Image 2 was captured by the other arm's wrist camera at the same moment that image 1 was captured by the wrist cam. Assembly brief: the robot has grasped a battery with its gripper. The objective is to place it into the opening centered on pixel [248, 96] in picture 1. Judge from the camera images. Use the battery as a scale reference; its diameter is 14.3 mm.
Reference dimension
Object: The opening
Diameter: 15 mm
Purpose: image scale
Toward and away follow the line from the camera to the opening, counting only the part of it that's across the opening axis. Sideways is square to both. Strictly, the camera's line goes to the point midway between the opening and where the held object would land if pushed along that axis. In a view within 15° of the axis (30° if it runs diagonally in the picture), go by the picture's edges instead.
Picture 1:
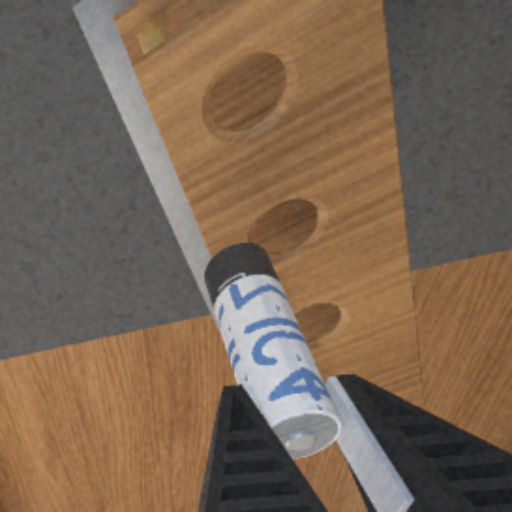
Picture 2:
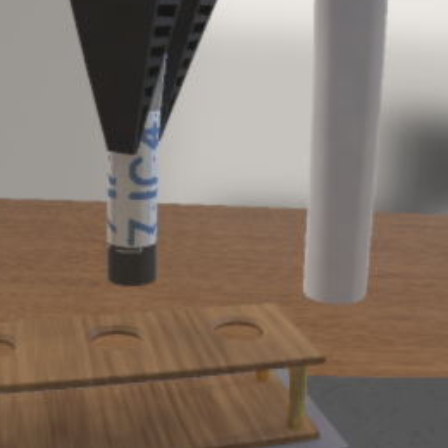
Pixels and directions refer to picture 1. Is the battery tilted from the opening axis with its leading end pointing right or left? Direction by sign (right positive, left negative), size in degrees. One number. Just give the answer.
1
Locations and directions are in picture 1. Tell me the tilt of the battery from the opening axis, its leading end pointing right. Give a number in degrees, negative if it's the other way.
1
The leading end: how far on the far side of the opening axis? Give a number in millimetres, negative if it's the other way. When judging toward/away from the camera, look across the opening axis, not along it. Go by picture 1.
28
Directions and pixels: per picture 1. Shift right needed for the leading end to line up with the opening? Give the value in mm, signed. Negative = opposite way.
17
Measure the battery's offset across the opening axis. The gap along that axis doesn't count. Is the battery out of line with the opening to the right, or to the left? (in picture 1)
left
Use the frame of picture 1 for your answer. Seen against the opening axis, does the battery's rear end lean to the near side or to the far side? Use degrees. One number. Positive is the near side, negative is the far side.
1
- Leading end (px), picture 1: (235, 268)
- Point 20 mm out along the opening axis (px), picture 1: (279, 145)
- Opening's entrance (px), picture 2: (238, 327)
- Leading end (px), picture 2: (131, 279)
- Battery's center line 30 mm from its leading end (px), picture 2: (132, 179)
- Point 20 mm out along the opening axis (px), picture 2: (240, 263)
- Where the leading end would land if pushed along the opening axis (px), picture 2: (132, 317)
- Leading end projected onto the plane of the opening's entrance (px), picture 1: (222, 237)
